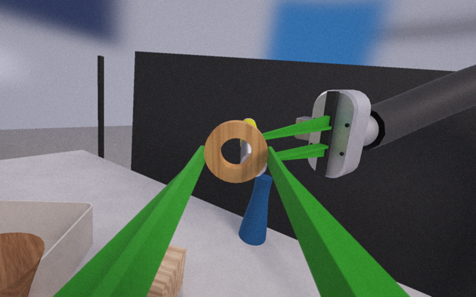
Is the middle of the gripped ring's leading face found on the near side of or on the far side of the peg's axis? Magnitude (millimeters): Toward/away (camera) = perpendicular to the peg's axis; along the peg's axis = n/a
near side, 16.0 mm
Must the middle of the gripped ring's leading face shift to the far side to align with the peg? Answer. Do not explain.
yes
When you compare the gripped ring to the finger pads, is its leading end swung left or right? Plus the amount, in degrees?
0°
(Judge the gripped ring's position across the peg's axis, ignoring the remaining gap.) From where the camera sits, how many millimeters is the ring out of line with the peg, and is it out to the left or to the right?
12.3 mm, to the left
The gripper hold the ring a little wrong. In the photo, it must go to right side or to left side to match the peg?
Right side
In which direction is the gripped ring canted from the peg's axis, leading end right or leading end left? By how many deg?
left, 2°
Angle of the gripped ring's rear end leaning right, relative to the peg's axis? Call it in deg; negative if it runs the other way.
2
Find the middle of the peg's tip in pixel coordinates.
(253, 166)
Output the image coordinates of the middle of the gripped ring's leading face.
(236, 150)
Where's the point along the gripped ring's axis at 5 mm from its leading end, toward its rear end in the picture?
(236, 152)
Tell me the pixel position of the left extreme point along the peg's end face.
(242, 166)
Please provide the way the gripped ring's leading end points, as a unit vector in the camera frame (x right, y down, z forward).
[0.00, -0.29, 0.96]
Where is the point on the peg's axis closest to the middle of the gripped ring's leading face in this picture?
(254, 170)
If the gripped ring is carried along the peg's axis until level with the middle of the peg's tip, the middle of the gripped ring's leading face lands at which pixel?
(236, 146)
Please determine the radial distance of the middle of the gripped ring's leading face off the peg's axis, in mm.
20.2 mm
